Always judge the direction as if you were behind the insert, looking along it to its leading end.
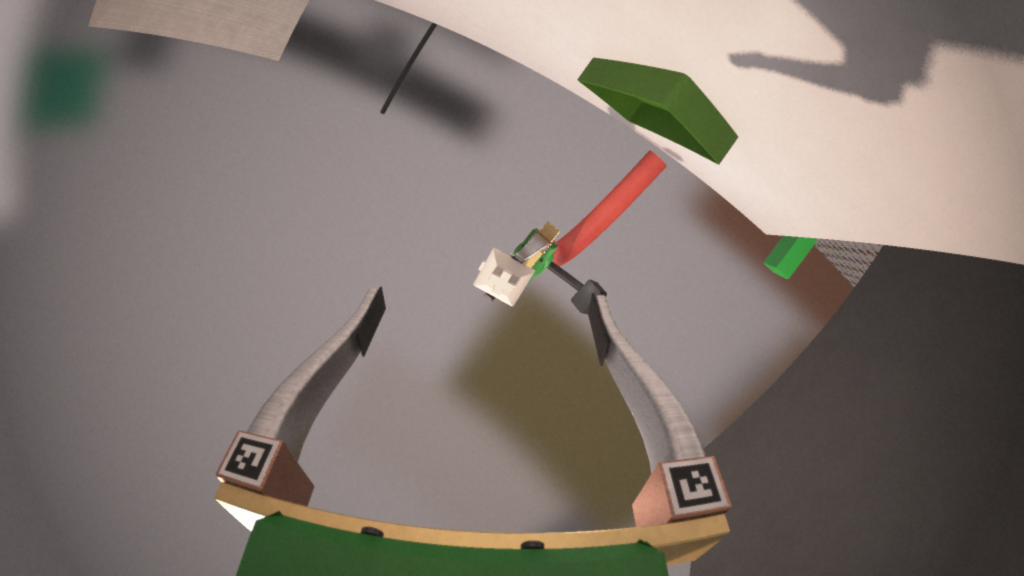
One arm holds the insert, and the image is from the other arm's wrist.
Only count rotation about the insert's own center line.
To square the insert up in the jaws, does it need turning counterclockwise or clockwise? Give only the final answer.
counterclockwise
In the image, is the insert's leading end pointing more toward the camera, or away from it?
toward
